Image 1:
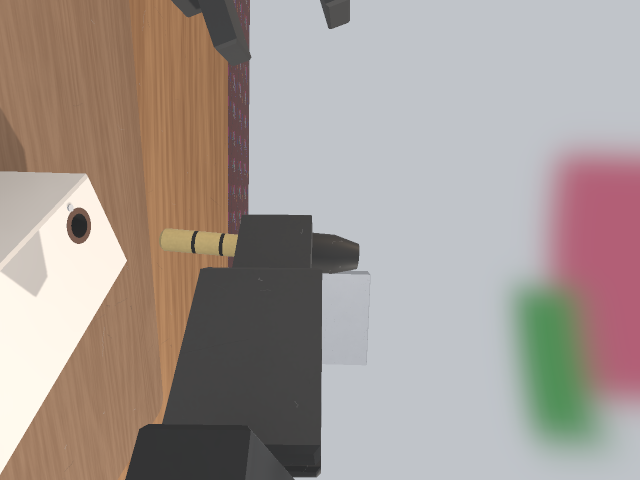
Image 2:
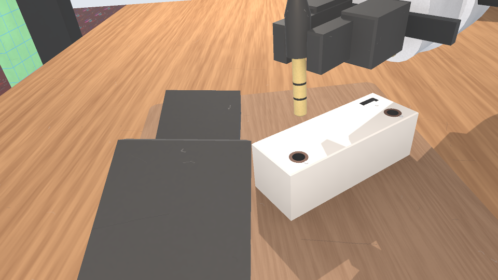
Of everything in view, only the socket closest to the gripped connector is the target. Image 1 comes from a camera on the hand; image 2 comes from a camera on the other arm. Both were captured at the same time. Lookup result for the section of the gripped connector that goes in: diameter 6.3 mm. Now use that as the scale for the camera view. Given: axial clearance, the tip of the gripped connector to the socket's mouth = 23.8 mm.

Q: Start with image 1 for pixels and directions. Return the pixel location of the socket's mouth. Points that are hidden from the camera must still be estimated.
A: [79, 225]
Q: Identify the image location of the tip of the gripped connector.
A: [162, 239]
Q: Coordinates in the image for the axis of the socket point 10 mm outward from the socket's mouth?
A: [114, 226]
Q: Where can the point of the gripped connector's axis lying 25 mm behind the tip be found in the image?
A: [251, 247]
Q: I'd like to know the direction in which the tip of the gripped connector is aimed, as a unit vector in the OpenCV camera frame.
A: [-1.00, -0.09, -0.04]
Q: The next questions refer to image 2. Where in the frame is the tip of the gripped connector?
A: [300, 114]
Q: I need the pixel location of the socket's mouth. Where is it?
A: [298, 156]
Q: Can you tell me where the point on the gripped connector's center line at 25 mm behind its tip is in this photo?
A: [299, 65]
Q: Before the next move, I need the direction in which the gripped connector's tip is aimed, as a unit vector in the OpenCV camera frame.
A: [0.10, 0.86, 0.50]
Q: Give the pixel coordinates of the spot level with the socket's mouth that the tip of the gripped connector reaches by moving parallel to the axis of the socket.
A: [300, 153]
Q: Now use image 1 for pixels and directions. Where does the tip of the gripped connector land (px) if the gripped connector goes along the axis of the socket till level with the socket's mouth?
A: [77, 236]
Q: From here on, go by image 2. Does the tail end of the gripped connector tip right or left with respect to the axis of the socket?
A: Left
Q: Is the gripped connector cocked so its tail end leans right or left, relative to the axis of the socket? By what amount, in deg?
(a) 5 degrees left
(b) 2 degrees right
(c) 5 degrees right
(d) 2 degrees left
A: d
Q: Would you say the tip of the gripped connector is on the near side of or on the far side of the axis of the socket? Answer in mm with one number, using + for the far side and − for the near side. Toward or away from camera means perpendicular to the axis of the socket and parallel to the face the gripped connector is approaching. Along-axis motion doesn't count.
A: 3.1
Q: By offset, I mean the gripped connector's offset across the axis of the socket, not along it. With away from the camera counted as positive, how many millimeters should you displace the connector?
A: -3.1 mm
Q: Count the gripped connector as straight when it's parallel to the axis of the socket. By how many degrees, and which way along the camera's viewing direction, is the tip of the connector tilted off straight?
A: 4° toward the camera
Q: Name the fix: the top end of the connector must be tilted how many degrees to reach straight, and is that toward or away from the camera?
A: 4 degrees toward the camera
